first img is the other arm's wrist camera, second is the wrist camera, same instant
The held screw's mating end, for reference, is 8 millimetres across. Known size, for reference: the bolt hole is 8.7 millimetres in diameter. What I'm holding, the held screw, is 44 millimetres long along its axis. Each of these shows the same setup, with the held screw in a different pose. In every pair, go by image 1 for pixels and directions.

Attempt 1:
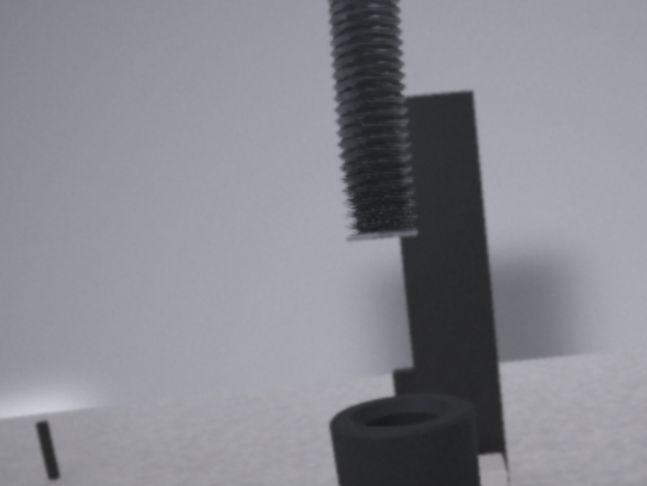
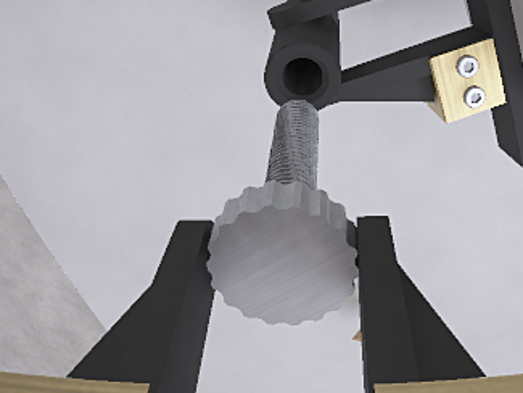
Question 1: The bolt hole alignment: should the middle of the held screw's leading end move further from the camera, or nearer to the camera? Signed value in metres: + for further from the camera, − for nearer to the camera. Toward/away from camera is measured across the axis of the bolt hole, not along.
0.000

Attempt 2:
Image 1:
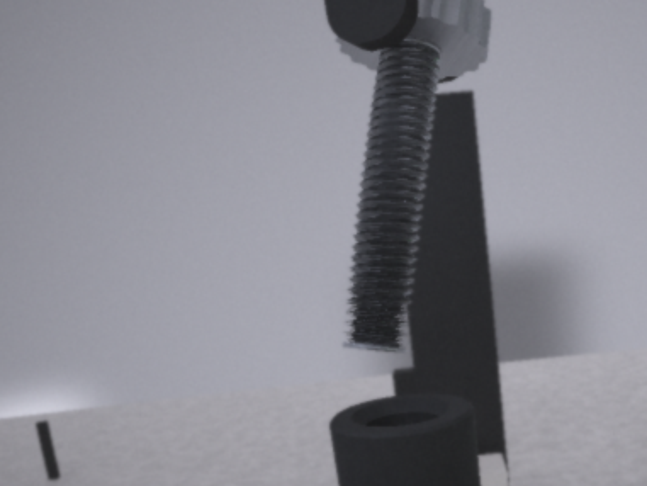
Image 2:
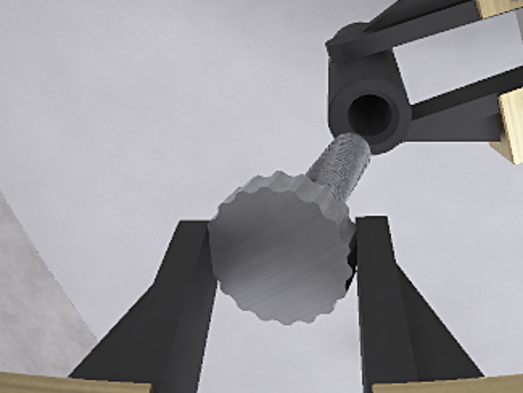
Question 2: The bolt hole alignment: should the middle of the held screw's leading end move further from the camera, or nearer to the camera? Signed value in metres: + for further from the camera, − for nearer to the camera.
-0.005
